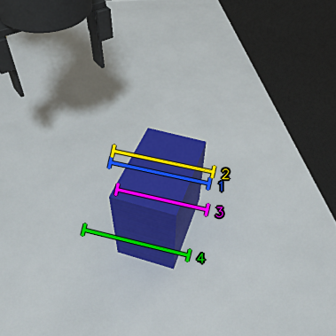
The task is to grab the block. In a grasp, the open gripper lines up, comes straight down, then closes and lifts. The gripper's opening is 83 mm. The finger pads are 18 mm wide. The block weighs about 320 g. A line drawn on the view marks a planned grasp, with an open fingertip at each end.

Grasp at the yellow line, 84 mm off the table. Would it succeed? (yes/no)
no
